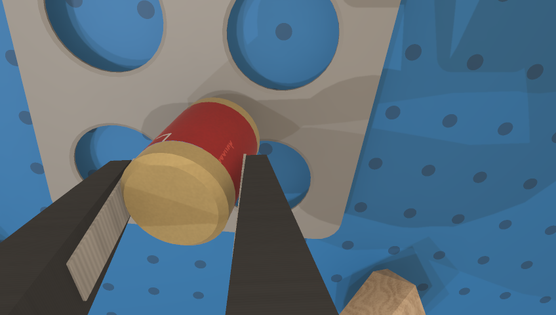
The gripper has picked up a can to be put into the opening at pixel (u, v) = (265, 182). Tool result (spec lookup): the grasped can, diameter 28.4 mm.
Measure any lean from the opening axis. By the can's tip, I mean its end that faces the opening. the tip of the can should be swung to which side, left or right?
left
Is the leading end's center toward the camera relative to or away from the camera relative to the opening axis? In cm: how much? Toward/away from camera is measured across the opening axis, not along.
Toward, 2.13 cm
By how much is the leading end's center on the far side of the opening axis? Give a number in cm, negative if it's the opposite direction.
-2.13
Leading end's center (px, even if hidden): (220, 134)
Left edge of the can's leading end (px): (186, 126)
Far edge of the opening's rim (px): (259, 217)
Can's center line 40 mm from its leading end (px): (172, 204)
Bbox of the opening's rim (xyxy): [220, 141, 310, 217]
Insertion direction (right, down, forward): [-0.01, -0.50, 0.86]
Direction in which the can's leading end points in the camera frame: [0.16, -0.49, 0.86]
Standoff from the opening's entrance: 0.64 cm
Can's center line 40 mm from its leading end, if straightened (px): (199, 206)
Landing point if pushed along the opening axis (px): (223, 126)
